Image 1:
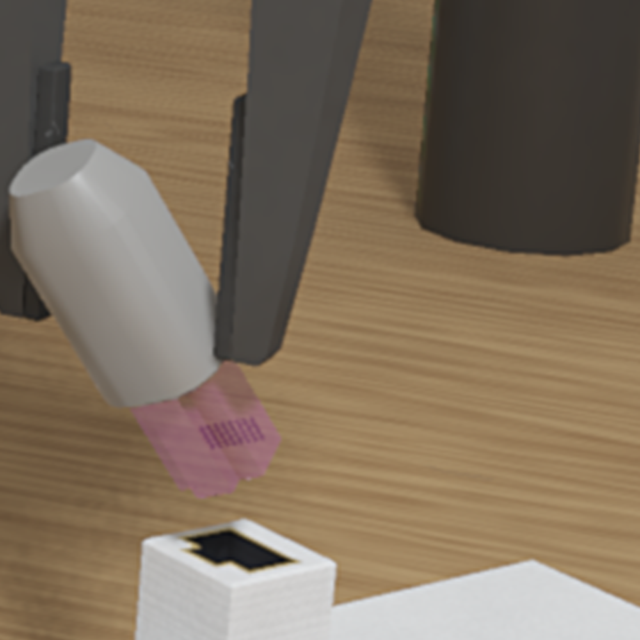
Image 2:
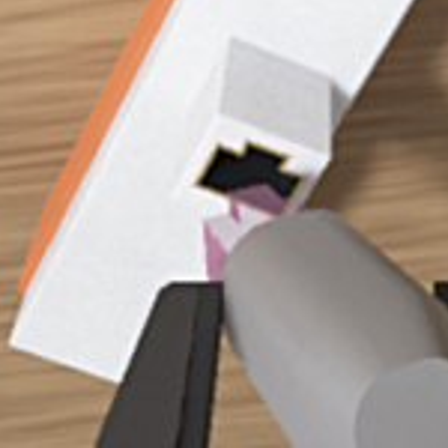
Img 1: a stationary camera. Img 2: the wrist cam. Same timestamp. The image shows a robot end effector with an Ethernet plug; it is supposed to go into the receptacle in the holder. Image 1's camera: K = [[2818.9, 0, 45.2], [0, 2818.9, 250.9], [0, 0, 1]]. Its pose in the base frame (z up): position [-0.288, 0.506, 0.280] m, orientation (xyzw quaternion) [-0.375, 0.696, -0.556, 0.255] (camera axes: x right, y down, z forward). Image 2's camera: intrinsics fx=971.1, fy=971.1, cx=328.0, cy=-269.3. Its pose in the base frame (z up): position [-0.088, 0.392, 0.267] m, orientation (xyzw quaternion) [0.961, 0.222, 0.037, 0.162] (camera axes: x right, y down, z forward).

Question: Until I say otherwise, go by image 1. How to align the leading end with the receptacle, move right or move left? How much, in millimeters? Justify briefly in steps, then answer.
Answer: Leading end at (231, 466), receptacle at (239, 550)
Gap along the axis ≈ 10.9 mm
Pushed straight in, it lands at (224, 553)
Its miss has a component of 14.6 px left
Scale that way ≈ 8.55 px/mm
Offset = 14.6 / 8.55 = 1.7 mm
Answer: Right, 1.7 mm
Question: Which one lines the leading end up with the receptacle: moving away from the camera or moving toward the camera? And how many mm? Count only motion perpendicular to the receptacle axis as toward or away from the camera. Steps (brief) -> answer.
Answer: Image 1: leading end at (231, 466), receptacle at (239, 550)
Image 2: leading end at (249, 234), receptacle at (249, 181)
Let g be the gap along the axis, d the offset away from image 1's camera, and s the offset to the right in image 1
s ≈ -1.7 mm
In image 1 it looks 9.6 mm out along the axis: 0.94 g + 0.35 d = 9.6
In image 2 it looks 0.7 mm across the axis (right is positive): 0.48 d - 0.88 s = 0.7
Solving: g = 10.8 mm, d = -1.7 mm
Answer: Away, 1.7 mm
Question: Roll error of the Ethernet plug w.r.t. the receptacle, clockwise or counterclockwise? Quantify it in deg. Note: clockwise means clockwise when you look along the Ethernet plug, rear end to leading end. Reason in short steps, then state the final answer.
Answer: Across its leading end, its midline runs from (190, 473) to (273, 458)
Matched to the receptacle, that would run from (201, 458) to (262, 473)
So it's rolled about 26° counterclockwise
Answer: Counterclockwise, 26°
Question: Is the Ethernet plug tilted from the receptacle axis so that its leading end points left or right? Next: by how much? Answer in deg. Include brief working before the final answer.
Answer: Leading end at (231, 466)
30 mm back along its center line: (110, 263)
If it were straight, that would be at (252, 215)
The difference has a component of 135.8 px left
At about 8.89 px/mm, that's 135.8 / 8.89 = 15.3 mm
Its rear end leans asin(15.3 / 30) = 31° that way, so its leading end points right
Answer: Right, 31°
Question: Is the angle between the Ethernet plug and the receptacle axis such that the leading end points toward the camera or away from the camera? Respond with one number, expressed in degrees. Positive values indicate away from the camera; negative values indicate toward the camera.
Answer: +16
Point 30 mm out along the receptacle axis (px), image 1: (259, 304)
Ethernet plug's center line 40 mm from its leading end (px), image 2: (394, 403)
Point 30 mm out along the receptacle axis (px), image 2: (227, 401)
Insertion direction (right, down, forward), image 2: [0.00, -0.33, 0.94]
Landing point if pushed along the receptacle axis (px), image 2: (255, 167)
